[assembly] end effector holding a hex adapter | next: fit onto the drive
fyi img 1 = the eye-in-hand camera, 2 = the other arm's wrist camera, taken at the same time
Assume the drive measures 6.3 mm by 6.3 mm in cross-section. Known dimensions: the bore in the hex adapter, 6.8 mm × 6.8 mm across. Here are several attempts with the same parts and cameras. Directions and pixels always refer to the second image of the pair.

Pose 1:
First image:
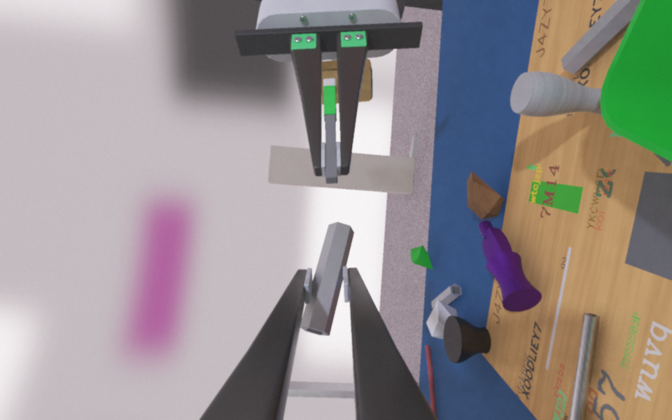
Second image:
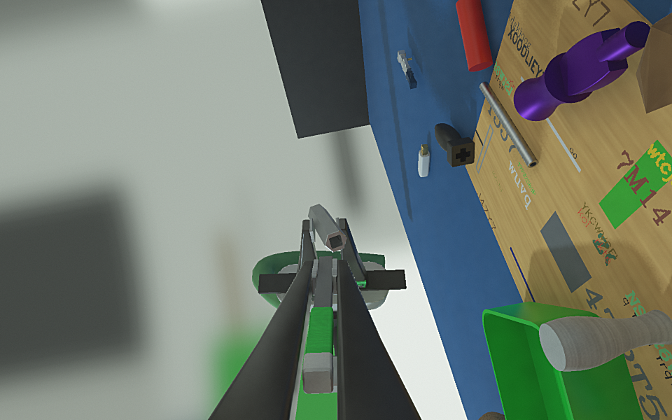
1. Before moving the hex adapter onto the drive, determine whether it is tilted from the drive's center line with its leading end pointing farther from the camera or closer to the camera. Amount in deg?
3 degrees farther
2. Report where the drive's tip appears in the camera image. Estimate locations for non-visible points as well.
[326, 262]
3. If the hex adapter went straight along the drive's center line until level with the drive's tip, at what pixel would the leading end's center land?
[335, 263]
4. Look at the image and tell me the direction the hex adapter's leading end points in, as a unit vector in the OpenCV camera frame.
[0.26, 0.31, -0.92]

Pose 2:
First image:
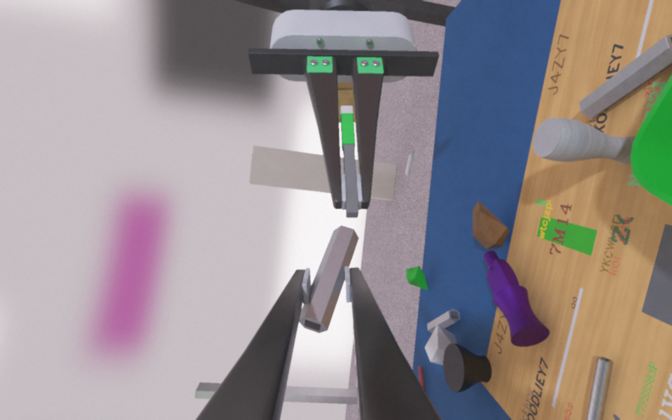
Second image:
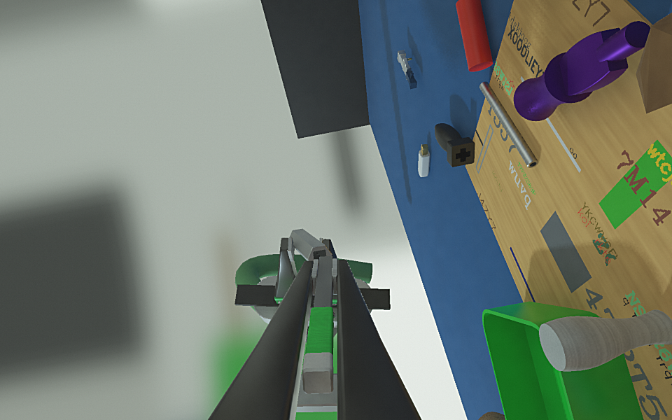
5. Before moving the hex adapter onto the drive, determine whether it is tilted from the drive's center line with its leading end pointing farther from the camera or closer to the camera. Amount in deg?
10 degrees closer
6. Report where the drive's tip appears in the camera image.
[326, 262]
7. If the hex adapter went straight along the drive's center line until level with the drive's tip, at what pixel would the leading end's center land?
[318, 267]
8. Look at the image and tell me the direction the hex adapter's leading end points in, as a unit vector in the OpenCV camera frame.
[0.31, 0.12, -0.94]

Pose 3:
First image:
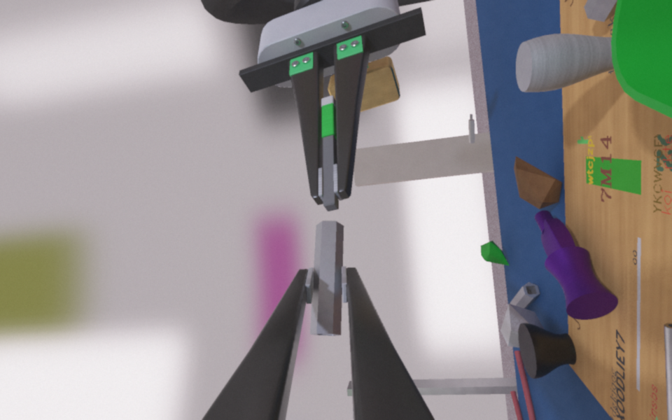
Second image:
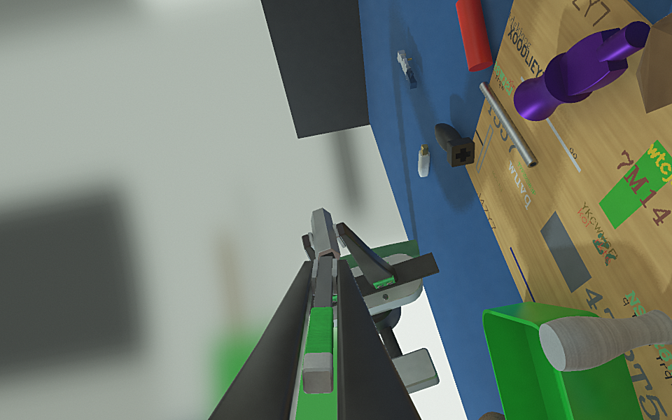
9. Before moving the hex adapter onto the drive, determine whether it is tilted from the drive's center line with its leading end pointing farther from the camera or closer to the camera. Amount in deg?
9 degrees farther
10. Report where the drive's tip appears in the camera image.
[326, 262]
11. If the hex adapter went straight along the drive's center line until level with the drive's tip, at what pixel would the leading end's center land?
[328, 269]
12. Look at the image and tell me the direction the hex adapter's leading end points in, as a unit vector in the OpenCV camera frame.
[0.12, 0.41, -0.90]
